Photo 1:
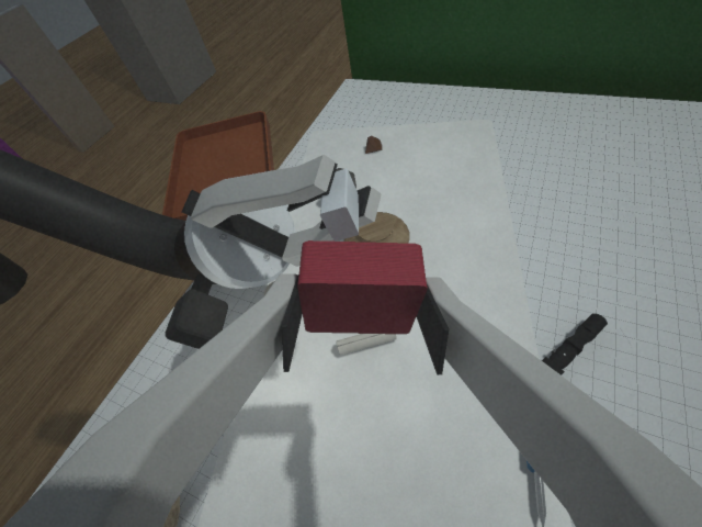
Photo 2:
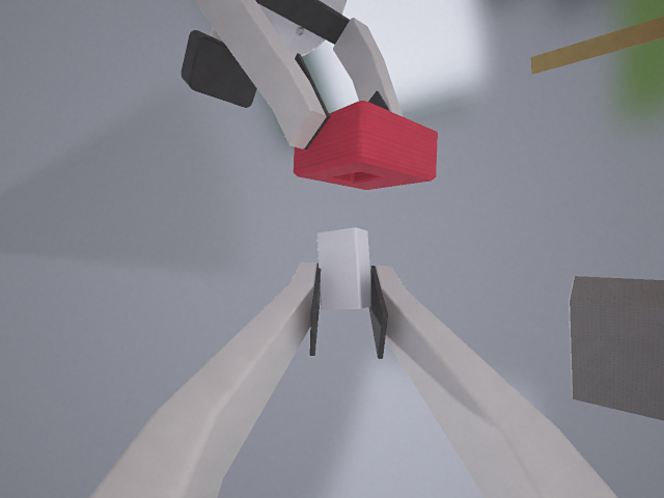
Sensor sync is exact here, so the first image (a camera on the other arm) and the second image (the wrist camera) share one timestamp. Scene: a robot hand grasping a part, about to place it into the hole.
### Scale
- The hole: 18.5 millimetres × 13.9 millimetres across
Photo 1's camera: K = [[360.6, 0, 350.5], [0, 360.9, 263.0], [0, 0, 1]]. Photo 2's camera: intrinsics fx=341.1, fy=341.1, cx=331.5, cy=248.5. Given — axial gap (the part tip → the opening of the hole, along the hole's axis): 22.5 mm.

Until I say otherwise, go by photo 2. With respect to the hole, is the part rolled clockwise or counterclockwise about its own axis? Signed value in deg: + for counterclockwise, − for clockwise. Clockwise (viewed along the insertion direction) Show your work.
Across its tip, its midline runs from [323, 234] to [362, 229]
Matched to the hole, that would run from [328, 235] to [357, 228]
So it's rolled about 22° clockwise
So: -22
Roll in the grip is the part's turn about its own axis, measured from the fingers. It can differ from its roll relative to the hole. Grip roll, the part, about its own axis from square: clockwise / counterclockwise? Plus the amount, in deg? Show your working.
Across its tip, its midline runs from [323, 234] to [362, 229]
Square in the fingers, that would run from [320, 233] to [363, 230]
So it's rolled about 29° counterclockwise
So: 29 degrees counterclockwise
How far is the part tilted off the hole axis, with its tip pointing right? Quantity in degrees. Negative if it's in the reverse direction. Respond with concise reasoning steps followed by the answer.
Tip at [342, 232]
20 mm back along its center line: [345, 282]
If it were straight, that would be at [340, 282]
The difference has a component of 5.3 px right
At about 2.53 px/mm, that's 5.3 / 2.53 = 2.1 mm
Its rear end leans asin(2.1 / 20) = 6° that way, so its tip points left
So: -6
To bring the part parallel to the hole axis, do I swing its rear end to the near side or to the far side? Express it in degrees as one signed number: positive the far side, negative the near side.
6
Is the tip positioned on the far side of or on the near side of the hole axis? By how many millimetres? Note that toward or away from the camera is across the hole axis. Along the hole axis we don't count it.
4.2 mm to the near side
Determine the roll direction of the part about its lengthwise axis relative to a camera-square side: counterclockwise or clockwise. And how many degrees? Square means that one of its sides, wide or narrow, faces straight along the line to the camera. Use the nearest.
26 degrees counterclockwise
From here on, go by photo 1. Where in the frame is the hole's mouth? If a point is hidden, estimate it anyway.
[353, 267]
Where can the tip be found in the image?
[339, 224]
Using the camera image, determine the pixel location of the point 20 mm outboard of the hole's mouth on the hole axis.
[354, 229]
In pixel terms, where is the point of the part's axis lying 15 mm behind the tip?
[340, 204]
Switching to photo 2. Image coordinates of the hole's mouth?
[356, 178]
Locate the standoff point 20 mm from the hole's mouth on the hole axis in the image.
[354, 227]
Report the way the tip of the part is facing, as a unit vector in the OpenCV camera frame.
[-0.06, -0.99, 0.11]
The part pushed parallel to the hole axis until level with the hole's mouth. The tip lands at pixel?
[344, 175]
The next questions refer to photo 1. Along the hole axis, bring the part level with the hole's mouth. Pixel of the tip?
[338, 266]
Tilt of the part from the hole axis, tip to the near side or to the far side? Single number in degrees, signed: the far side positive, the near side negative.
-9
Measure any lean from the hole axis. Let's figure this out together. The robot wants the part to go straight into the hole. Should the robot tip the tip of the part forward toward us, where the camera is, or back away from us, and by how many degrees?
Back away from us, 9 degrees.
